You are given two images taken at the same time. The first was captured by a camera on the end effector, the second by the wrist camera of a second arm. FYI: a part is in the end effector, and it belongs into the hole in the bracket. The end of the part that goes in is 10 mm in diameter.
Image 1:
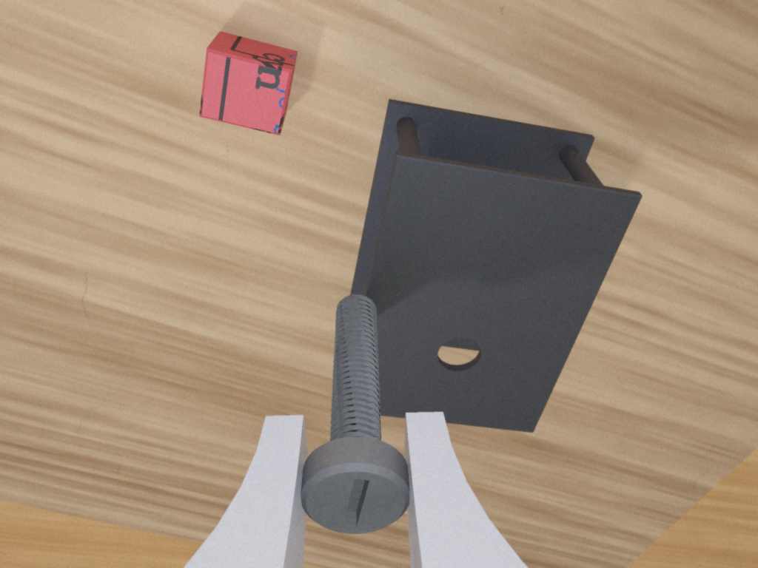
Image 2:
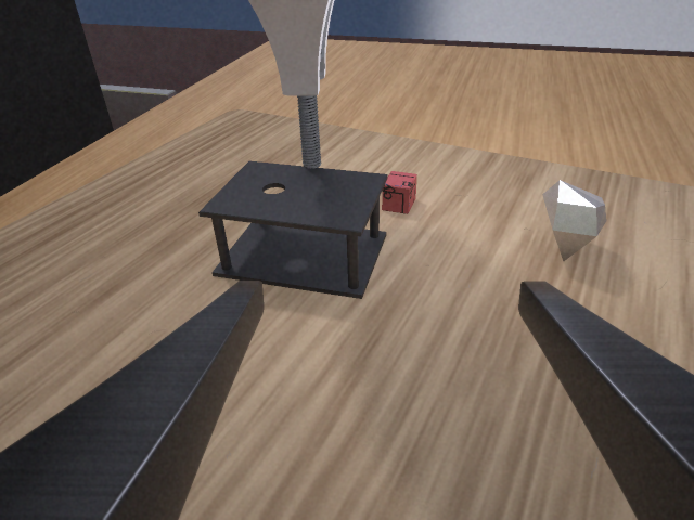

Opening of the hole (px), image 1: (459, 354)
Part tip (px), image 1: (356, 309)
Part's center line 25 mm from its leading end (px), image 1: (356, 379)
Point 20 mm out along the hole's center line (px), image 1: (470, 410)
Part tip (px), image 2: (312, 165)
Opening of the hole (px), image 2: (273, 188)
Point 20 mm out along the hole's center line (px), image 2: (269, 150)
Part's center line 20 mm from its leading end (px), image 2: (309, 128)
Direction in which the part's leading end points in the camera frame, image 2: [0.02, 0.81, 0.59]
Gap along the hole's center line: 0.000 m
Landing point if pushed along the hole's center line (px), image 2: (312, 165)
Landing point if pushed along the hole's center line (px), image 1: (356, 309)
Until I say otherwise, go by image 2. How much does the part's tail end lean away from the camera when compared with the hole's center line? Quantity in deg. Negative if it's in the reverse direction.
0
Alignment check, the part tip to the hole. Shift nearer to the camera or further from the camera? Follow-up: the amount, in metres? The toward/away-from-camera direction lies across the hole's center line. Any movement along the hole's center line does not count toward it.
Nearer, 0.023 m
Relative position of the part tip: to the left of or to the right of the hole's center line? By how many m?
Right, 0.020 m
